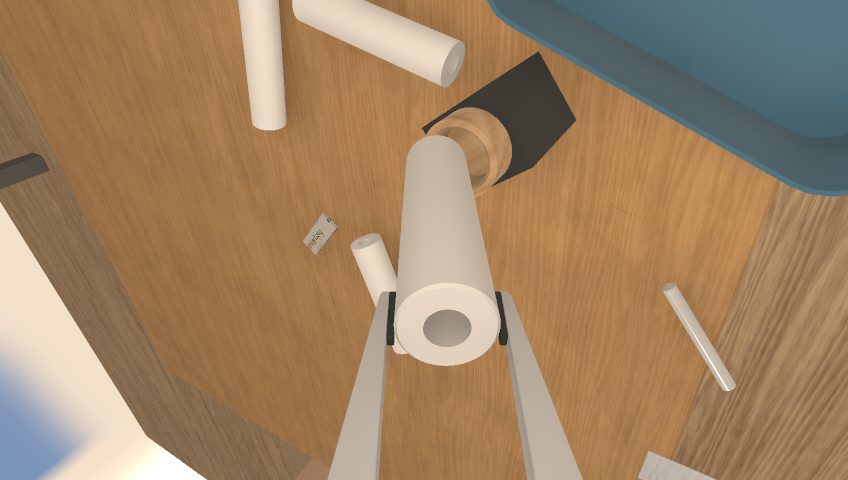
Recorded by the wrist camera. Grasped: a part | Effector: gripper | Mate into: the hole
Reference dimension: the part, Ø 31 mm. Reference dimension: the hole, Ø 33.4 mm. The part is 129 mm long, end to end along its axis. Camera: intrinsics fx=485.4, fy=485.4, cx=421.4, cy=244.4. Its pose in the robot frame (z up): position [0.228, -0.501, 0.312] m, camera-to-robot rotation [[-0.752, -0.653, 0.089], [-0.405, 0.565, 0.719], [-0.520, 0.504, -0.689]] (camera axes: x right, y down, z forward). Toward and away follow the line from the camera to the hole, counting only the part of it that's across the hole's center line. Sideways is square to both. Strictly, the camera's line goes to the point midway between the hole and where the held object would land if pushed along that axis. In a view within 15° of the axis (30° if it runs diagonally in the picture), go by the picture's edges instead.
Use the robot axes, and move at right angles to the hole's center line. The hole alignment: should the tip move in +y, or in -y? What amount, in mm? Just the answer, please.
+y, 1 mm

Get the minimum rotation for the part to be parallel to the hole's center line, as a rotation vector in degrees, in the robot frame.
[-20, 25, 0]

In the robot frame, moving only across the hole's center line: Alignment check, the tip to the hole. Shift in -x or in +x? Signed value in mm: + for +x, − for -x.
-6

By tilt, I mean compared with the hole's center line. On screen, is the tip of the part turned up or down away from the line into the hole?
up

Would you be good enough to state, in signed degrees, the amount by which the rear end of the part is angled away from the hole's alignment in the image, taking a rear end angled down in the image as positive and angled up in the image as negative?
+18°

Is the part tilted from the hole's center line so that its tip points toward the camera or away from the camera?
Away

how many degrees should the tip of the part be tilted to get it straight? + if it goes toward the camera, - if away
+27°

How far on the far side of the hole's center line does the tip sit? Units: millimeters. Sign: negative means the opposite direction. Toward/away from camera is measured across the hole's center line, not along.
1
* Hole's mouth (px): (458, 160)
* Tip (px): (436, 164)
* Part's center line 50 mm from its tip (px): (439, 207)
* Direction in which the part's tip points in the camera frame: [0.00, -0.51, 0.86]
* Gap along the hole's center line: 17 mm
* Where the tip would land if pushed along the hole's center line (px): (451, 152)
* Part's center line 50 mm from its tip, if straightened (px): (379, 208)
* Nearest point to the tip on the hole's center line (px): (443, 172)
